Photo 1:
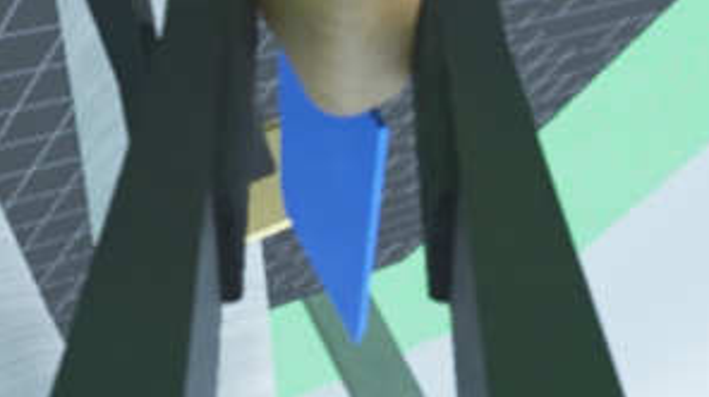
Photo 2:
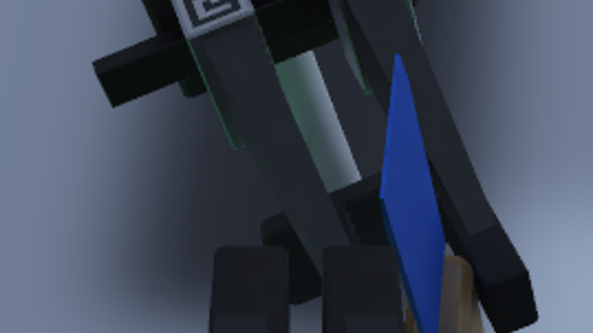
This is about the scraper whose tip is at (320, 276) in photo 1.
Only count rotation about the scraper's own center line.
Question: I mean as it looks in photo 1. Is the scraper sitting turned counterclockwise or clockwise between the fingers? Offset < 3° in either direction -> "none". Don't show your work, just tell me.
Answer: counterclockwise

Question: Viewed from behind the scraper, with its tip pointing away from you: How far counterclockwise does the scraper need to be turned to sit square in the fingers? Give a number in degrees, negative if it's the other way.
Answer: -28

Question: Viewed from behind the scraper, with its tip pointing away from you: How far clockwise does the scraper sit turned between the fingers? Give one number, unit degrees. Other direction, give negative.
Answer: -28

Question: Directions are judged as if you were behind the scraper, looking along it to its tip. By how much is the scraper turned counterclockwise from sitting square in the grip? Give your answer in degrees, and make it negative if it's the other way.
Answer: 28
